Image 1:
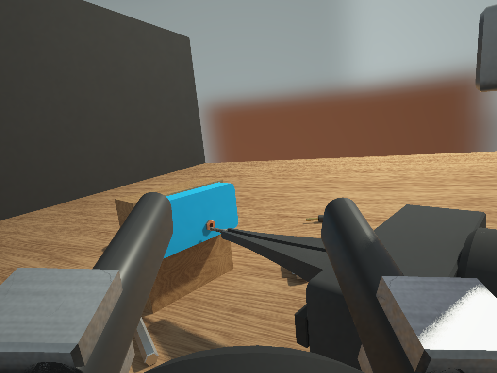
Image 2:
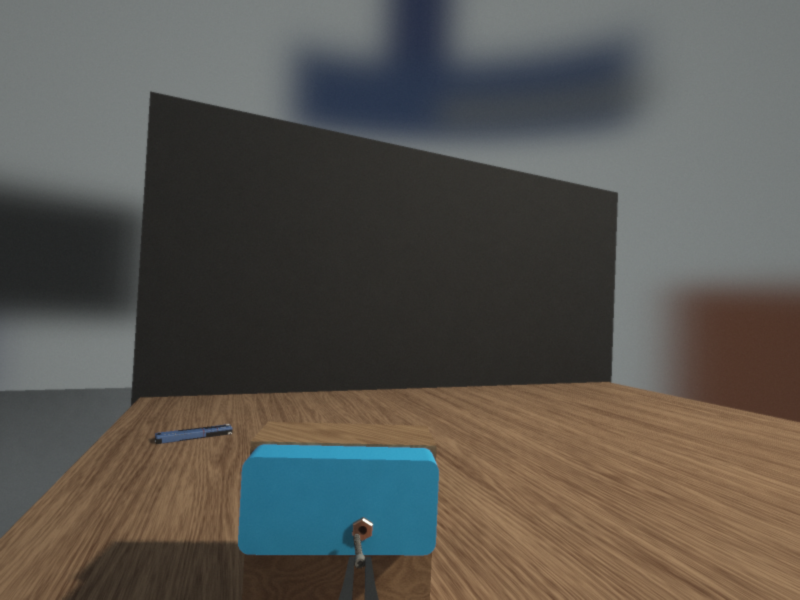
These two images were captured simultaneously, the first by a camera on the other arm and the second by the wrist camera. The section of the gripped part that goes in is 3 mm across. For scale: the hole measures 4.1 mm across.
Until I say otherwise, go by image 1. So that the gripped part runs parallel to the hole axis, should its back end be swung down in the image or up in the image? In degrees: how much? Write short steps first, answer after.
Tip at (210,228)
10 mm back along its center line: (219,230)
If it were straight, that would be at (218,230)
The difference has a component of 0.4 px up in the image
At about 1.2 px/mm, that's 0.4 / 1.2 = 0.3 mm
Its back end leans asin(0.3 / 10) = 2° that way, so its tip points down in the image
Final answer: 2° down
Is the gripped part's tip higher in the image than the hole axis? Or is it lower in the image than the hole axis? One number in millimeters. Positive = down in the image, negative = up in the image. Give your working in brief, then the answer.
Tip at (210,228), hole at (211,225)
Gap along the axis ≈ 2.1 mm
Pushed straight in, it lands at (209,228)
Its miss has a component of 3.2 px down in the image
Scale that way ≈ 1.16 px/mm
Offset = 3.2 / 1.16 = 2.8 mm
Final answer: 2.8
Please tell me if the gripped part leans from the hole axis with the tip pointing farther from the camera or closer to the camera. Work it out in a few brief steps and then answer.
If it were straight, the gripped part would be seen about 41° from end-on
It's seen about 47° from end-on
Its back end leans 47 - 41 = 6° farther from the camera, so its tip points closer to the camera
Final answer: closer
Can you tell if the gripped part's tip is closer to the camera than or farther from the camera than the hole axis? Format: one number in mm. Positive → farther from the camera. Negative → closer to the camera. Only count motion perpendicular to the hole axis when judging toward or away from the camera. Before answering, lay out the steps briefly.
Image 1: tip at (210,228), hole at (211,225)
Image 2: tip at (356,537), hole at (362,530)
Let g be the gap along the axis, d the offset away from image 1's camera, and s the offset downward in image 1
s ≈ 2.8 mm
In image 1 it looks 0.4 mm out along the axis: 0.65 g + 0.76 d - 0.01 s = 0.4
In image 2 it looks -2.5 mm across the axis (right is positive): 0.87 d - 0.5 s = -2.5
Solving: g = 2.1 mm, d = -1.3 mm
Final answer: -1.3
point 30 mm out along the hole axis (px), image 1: (234,231)
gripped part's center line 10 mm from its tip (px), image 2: (358,550)
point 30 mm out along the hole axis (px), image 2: (361,574)
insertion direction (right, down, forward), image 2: [-0.07, 0.02, 1.00]
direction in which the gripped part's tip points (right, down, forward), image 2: [-0.18, -0.01, 0.98]
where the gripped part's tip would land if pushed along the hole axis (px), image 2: (356,534)
